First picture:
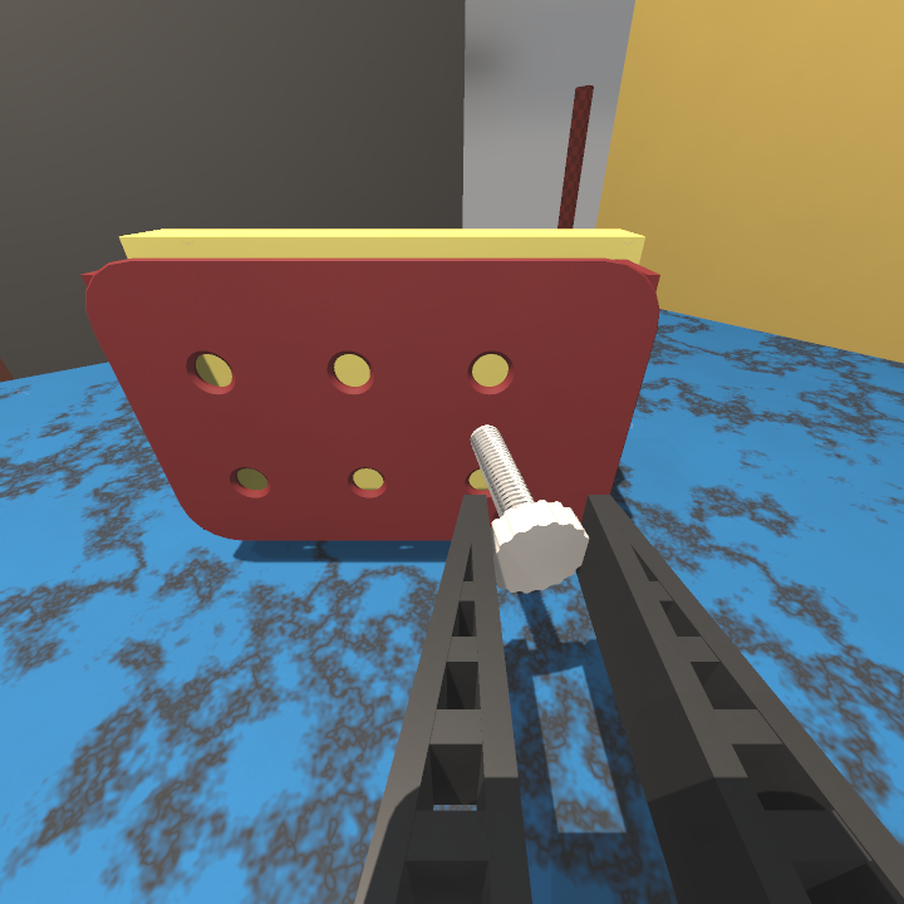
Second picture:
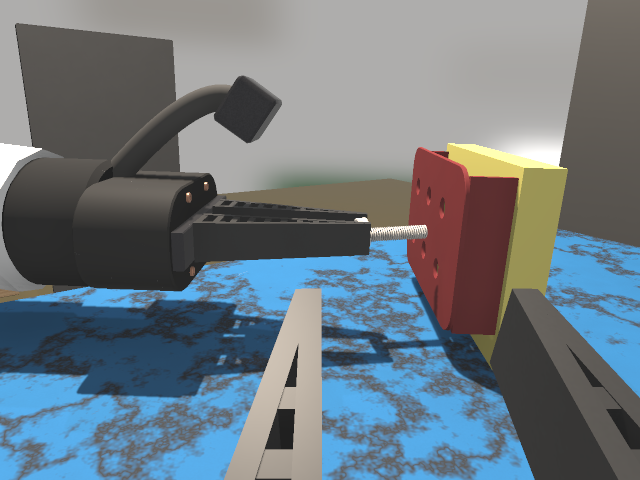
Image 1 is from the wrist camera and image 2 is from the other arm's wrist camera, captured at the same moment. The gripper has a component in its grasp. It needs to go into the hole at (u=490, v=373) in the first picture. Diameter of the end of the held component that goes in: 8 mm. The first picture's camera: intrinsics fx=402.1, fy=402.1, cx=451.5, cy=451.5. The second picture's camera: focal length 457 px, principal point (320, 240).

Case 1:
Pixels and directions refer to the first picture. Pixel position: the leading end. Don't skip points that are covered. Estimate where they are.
(484, 437)

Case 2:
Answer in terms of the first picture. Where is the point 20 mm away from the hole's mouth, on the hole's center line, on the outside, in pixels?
(498, 410)

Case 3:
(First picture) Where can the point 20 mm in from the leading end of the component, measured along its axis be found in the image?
(507, 488)

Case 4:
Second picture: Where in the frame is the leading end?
(425, 231)

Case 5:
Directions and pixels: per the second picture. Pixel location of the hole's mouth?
(442, 207)

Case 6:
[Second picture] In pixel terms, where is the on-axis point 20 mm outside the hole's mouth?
(406, 206)

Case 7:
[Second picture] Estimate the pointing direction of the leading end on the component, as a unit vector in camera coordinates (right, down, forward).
[0.99, -0.06, 0.15]

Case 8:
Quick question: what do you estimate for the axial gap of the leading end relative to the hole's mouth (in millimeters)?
7.8 mm

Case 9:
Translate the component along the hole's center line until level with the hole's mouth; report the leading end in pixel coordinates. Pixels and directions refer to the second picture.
(438, 232)

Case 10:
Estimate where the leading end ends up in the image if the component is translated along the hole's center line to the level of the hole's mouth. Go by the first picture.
(482, 422)

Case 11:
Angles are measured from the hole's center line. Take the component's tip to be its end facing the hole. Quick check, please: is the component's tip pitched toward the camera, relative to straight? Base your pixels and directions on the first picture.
Yes

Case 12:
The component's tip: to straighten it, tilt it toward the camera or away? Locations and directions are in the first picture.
Away, by 4.3°.

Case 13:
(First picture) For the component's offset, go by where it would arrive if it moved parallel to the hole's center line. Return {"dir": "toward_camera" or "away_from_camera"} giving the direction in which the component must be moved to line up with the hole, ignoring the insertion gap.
{"dir": "toward_camera"}

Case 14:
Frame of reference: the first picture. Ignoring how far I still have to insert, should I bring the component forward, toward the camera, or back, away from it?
I should bring it forward.

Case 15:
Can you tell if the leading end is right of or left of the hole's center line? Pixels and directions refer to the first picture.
Left

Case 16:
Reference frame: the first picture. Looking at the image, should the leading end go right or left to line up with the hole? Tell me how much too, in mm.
Right, 4.1 mm

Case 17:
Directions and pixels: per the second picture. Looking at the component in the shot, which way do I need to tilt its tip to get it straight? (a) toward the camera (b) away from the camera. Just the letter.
a

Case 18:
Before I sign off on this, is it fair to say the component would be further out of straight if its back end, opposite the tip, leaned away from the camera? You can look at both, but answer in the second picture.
No
